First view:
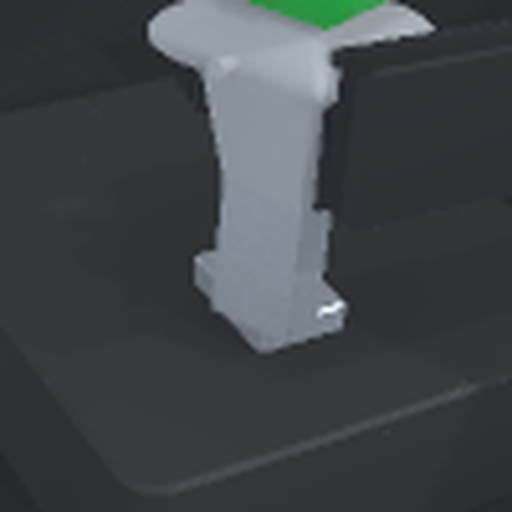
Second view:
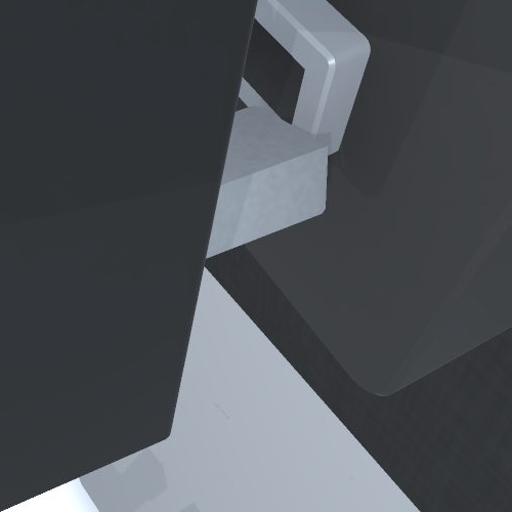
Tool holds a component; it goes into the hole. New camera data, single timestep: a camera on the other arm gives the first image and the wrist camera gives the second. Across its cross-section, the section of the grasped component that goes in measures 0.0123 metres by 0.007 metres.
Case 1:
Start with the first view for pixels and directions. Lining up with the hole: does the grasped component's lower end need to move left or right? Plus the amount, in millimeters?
right, 0.2 mm
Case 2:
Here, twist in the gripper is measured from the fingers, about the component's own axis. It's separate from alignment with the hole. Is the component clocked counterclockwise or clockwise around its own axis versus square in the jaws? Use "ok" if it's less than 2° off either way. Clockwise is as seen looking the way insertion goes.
counterclockwise
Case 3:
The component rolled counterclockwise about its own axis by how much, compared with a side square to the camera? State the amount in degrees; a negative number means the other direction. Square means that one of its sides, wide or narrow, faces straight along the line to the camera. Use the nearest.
-33
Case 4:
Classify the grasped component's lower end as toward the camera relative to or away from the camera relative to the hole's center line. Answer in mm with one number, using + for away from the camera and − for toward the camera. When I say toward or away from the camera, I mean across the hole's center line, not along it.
-9.8
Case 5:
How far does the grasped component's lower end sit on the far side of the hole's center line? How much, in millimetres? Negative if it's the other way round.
-9.8
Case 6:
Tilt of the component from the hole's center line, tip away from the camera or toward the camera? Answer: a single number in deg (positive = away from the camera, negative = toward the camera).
-5
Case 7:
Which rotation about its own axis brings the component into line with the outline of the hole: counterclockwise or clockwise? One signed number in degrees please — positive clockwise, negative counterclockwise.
22
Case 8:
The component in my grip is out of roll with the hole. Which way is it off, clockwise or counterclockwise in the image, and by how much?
Counterclockwise, by 22°.
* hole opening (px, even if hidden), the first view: [269, 278]
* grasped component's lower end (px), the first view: [264, 316]
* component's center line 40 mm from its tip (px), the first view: [293, 39]
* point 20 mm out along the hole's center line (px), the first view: [282, 154]
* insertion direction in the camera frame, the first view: [-0.02, 0.89, 0.45]
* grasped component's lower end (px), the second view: [291, 156]
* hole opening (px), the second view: [259, 60]
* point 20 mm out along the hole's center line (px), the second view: [81, 139]
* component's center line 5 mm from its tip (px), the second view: [248, 171]
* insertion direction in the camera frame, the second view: [0.87, -0.45, 0.19]
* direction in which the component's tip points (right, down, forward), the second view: [0.90, -0.37, 0.21]
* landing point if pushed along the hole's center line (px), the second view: [296, 154]
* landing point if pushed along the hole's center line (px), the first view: [263, 320]
